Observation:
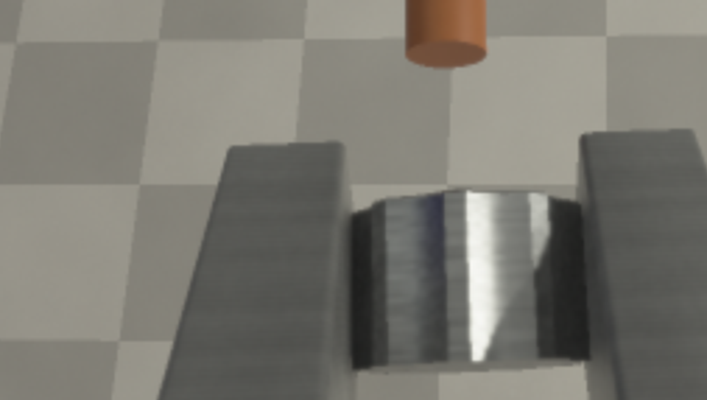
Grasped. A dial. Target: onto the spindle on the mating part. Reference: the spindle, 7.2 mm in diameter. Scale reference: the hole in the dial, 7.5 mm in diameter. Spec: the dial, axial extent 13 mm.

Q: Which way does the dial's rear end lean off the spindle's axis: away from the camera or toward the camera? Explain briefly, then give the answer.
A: If it were straight, the dial would be seen about 78° from end-on
It's seen about 80° from end-on
Its rear end leans 80 - 78 = 2° away from the camera, so its leading end points toward the camera
Answer: away
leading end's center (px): (466, 210)
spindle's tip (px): (446, 54)
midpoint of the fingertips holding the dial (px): (465, 210)
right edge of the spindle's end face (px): (487, 54)
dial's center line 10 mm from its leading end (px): (470, 329)
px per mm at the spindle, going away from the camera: 3.8
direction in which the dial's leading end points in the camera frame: [-0.04, -0.97, 0.25]
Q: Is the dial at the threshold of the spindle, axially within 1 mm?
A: no
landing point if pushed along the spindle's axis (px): (463, 54)
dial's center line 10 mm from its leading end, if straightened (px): (469, 329)
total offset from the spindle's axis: 1.5 mm
